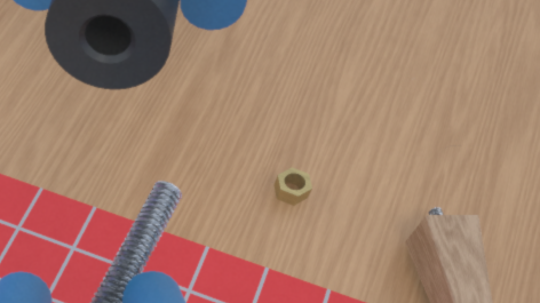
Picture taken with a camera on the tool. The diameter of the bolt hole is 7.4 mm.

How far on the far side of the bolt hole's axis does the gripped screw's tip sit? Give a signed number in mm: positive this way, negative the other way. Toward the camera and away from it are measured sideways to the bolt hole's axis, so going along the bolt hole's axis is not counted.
+30
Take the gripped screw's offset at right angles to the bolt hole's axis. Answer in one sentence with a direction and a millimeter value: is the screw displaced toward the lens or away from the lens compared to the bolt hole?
It is displaced 30 mm away from the lens.
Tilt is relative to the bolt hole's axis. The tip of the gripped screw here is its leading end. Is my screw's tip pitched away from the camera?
No.
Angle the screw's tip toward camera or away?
away
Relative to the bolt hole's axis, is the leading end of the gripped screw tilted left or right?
Right
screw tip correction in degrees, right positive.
-16
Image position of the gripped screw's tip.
[168, 190]
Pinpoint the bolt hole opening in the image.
[107, 39]
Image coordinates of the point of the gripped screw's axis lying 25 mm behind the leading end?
[111, 296]
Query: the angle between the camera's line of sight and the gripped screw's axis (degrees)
60°
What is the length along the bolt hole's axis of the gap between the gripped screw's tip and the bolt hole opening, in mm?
3 mm
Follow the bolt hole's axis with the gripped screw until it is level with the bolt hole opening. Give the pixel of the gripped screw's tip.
[170, 179]
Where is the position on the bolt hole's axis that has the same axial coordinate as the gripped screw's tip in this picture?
[104, 51]
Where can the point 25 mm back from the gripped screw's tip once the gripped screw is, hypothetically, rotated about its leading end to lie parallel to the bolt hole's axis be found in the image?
[150, 300]
